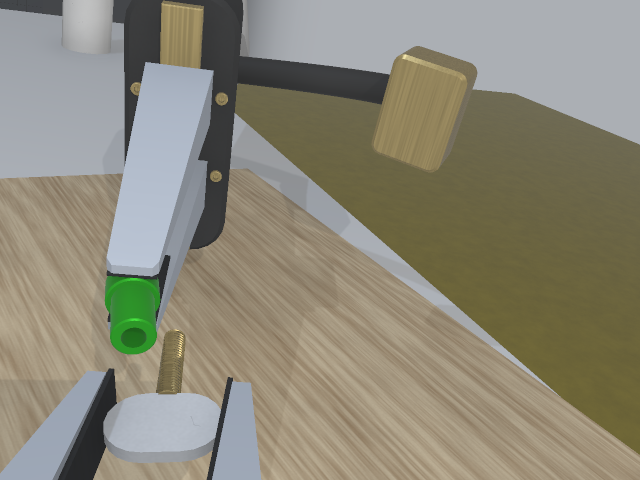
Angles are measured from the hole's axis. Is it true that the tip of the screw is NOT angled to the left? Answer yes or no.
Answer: yes

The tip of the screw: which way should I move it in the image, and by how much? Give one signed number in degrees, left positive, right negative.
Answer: 8°

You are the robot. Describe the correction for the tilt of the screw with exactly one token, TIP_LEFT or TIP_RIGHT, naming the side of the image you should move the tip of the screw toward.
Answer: TIP_LEFT

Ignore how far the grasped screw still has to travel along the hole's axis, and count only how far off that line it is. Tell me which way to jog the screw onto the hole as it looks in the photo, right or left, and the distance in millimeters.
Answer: Left, 9.3 millimeters

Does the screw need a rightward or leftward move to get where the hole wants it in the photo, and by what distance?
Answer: Leftward, 9.3 mm

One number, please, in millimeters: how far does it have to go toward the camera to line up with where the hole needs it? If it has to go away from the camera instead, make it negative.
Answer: -6.2 mm

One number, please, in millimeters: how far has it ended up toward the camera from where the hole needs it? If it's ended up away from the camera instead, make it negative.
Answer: +6.2 mm
